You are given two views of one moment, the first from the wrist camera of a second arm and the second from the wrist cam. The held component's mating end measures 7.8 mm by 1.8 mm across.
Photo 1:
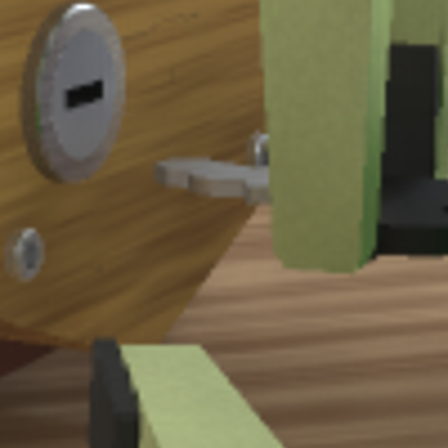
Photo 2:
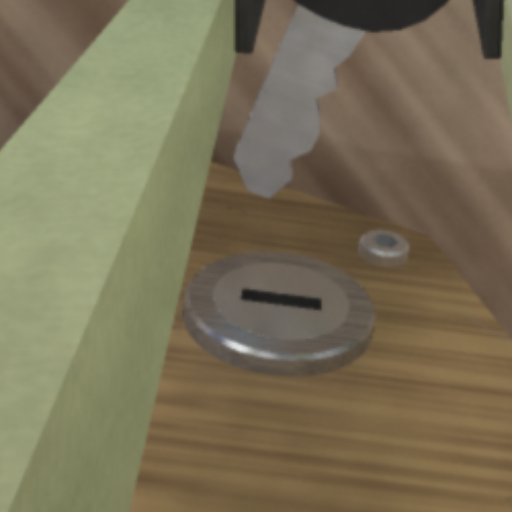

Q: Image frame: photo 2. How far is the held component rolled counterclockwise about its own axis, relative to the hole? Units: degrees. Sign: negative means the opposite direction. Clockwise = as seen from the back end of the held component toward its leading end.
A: 0
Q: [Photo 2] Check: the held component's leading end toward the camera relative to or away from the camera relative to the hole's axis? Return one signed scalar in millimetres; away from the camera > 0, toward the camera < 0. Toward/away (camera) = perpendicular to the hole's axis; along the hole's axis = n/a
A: 8
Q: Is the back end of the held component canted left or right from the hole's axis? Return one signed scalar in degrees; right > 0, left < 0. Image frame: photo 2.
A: 14
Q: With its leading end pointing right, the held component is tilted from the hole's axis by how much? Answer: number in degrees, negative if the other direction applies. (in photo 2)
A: -14
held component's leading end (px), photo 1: [162, 170]
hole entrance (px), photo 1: [84, 94]
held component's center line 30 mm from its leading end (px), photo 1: [397, 212]
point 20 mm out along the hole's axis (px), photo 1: [256, 108]
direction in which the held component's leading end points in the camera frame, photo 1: [-0.67, -0.19, 0.72]
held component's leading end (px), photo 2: [259, 190]
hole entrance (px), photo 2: [281, 299]
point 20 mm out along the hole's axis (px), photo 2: [308, 118]
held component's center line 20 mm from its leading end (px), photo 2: [330, 25]
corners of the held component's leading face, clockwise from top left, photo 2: [249, 182], [270, 190], [268, 198], [247, 190]
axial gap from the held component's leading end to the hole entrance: 7 mm
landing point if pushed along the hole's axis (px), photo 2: [250, 252]
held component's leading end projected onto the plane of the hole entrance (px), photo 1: [102, 164]
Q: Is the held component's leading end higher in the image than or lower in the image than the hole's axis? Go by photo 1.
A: lower
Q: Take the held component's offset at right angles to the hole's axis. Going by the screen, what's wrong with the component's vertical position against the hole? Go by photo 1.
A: It's low
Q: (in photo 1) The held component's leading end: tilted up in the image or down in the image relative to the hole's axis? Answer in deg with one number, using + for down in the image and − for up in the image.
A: -3
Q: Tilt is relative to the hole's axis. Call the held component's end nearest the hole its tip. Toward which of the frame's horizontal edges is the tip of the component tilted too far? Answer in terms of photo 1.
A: Toward the top edge
